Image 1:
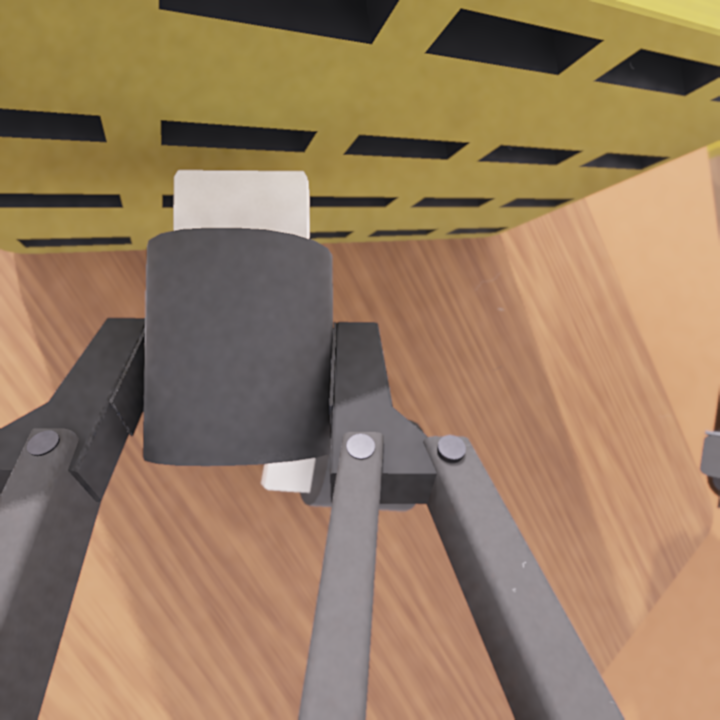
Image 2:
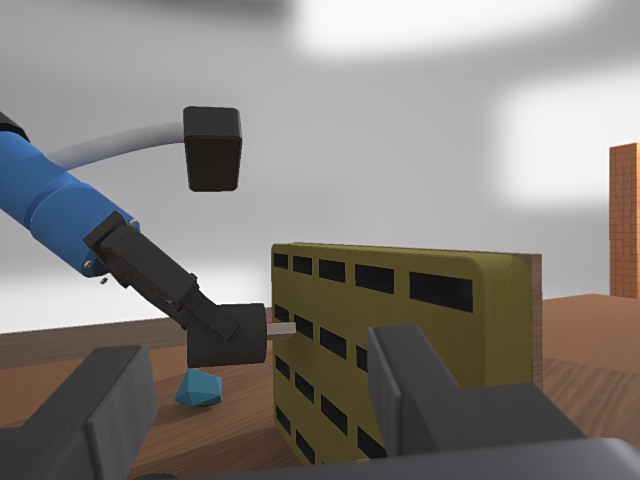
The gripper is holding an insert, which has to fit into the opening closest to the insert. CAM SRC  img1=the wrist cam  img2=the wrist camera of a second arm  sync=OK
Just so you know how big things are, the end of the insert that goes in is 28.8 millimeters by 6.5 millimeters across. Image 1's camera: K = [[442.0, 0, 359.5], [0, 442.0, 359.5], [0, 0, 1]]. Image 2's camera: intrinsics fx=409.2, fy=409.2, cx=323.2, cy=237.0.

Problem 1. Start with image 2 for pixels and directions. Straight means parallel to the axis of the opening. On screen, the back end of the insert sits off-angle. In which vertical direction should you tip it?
Down
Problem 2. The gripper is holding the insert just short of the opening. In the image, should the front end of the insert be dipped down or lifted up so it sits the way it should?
up
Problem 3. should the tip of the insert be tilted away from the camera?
yes
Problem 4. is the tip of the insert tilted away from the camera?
no
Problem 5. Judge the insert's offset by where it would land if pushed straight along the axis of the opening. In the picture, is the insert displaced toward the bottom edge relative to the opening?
Yes
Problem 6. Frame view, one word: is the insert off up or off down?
down
